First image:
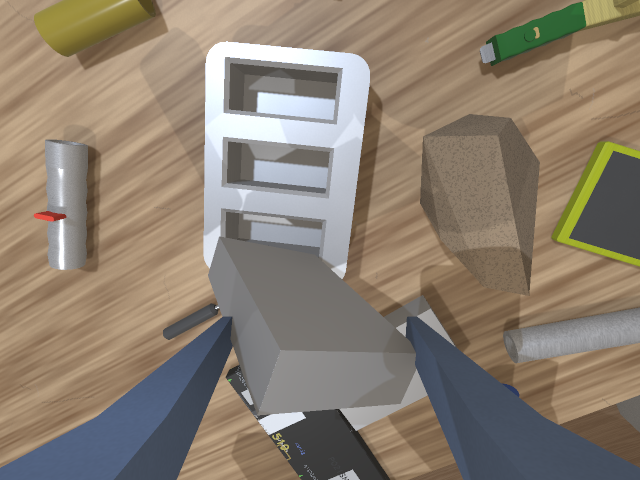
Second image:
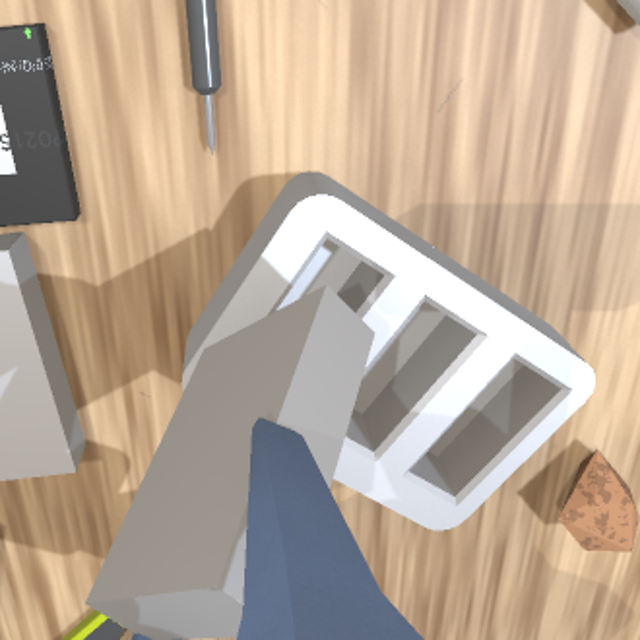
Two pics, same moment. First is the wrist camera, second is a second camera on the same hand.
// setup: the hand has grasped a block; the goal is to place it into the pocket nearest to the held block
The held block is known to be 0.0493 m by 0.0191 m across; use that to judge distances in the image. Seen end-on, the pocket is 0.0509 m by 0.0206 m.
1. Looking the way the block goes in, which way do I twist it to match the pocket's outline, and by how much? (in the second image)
Counterclockwise, 14.1°
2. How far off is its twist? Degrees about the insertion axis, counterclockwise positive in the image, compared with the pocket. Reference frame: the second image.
-14.1
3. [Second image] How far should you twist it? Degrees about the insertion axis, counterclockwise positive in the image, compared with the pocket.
+14.1
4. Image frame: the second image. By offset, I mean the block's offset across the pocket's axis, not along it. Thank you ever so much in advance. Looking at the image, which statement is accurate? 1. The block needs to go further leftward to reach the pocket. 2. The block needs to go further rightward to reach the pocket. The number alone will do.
2
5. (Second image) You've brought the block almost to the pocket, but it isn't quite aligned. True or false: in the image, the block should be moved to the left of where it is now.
False
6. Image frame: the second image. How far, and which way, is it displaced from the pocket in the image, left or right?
6.9 mm left
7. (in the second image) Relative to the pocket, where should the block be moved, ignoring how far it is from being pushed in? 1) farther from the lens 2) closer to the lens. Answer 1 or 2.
1
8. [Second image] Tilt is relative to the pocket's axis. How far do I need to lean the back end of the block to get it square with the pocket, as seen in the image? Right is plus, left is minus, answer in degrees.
23.0°
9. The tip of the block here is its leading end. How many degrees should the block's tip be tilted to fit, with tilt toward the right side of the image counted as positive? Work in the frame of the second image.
-23.0°
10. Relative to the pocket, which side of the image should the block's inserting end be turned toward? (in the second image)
Left
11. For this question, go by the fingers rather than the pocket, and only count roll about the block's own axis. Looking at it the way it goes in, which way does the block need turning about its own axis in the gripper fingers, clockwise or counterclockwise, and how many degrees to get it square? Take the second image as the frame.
21.3° counterclockwise
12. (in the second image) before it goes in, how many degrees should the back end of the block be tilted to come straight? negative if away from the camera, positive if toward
+19.3°
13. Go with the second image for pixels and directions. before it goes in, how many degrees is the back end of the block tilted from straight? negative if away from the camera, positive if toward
-19.3°
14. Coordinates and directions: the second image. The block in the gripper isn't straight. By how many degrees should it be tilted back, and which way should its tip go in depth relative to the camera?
19.3°, tip away from the camera
